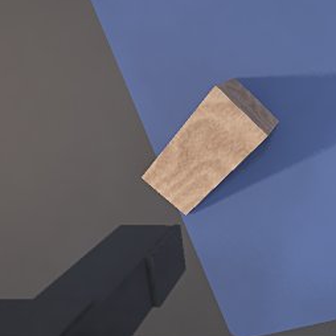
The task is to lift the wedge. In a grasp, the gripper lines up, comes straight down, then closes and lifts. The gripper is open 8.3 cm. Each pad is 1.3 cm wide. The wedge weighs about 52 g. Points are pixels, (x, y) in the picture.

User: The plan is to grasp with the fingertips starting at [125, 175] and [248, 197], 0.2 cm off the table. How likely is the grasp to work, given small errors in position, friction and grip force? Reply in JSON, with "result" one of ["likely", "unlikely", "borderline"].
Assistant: {"result": "borderline"}
